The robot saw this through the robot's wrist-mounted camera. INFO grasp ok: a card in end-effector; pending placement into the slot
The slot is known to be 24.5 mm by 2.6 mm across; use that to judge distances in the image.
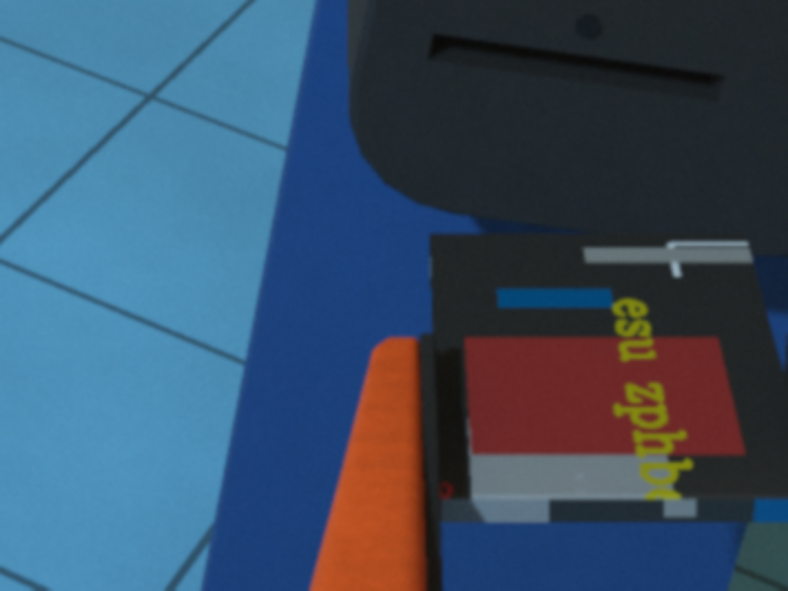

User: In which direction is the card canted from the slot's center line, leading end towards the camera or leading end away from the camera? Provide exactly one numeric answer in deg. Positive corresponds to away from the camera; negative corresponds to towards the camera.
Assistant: 4.6
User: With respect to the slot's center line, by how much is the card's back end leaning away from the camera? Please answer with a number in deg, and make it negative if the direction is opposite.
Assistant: -4.6
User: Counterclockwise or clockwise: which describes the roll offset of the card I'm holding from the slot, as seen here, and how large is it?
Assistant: Counterclockwise, 10.3°.
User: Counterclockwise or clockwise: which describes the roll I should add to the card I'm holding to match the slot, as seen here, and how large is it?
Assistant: Clockwise, 10.3°.
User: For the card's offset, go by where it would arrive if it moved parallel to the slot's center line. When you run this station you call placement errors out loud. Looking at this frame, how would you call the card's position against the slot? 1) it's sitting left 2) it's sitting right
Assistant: 1
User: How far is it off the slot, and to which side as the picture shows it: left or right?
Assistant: 1.8 mm to the left
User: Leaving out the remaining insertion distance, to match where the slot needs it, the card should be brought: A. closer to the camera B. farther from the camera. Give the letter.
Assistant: A
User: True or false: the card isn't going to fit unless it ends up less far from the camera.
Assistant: True
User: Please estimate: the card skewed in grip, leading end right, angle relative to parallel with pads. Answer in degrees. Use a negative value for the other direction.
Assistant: 0.0
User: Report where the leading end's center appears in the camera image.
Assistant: [586, 243]
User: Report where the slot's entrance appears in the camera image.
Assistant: [576, 67]
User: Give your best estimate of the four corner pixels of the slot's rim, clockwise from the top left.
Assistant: [433, 33], [725, 75], [718, 102], [427, 60]
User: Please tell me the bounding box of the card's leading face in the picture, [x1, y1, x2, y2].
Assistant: [428, 231, 744, 255]
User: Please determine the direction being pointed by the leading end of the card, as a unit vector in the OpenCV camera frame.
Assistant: [0.00, -0.32, 0.95]
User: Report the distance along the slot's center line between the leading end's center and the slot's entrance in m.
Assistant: 0.0166 m
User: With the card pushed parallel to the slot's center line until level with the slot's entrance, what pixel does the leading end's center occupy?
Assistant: [565, 124]
